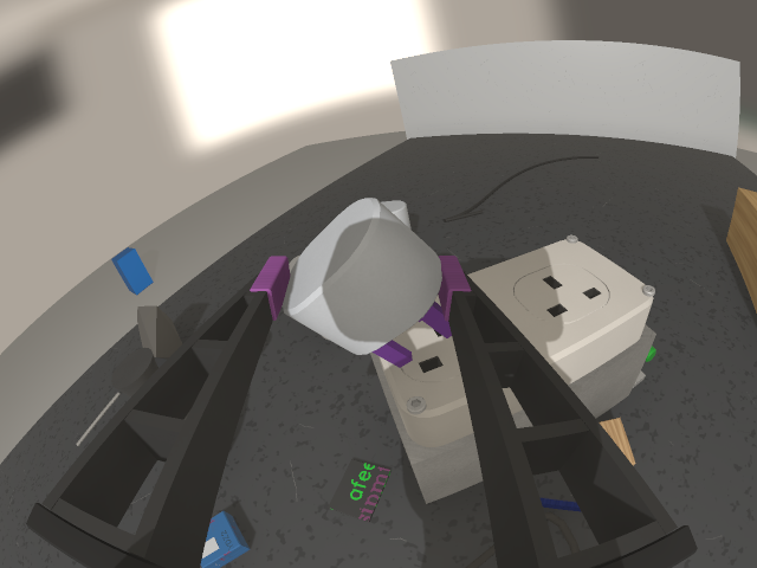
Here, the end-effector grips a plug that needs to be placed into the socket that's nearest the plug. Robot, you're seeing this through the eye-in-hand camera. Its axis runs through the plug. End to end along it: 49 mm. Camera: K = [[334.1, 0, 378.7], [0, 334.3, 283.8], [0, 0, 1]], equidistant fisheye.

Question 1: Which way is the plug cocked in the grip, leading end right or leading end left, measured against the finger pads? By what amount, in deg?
Right, 44.1°

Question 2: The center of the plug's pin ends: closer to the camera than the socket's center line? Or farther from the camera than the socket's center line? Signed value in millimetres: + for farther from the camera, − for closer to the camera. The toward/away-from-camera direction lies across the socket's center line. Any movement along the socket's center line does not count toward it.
-2

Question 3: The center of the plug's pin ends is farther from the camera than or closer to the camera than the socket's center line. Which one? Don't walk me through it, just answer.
Closer

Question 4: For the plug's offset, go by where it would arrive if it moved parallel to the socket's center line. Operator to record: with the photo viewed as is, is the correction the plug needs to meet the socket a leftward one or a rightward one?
Rightward

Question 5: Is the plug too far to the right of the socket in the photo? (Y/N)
N

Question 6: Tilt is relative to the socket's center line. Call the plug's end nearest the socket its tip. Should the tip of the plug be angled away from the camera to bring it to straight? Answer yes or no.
no

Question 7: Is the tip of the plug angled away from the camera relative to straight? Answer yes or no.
yes

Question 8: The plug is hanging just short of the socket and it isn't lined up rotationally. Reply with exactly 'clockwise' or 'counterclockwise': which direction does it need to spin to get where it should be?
counterclockwise

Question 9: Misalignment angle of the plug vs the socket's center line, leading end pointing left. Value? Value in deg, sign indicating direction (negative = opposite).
-31.5

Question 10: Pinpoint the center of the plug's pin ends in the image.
(425, 326)

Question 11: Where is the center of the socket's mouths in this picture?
(447, 338)

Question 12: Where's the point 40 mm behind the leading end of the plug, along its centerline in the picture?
(346, 269)

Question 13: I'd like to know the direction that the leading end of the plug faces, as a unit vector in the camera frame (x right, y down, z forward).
[0.70, 0.52, 0.50]

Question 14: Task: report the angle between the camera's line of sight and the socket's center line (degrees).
45.4°

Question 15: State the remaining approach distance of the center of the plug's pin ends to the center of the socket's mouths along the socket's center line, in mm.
10 mm

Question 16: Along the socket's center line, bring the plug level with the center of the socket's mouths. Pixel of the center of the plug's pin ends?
(428, 345)

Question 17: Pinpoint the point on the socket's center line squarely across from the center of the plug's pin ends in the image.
(444, 320)

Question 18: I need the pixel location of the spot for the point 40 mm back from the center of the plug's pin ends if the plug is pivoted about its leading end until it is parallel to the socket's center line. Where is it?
(407, 232)
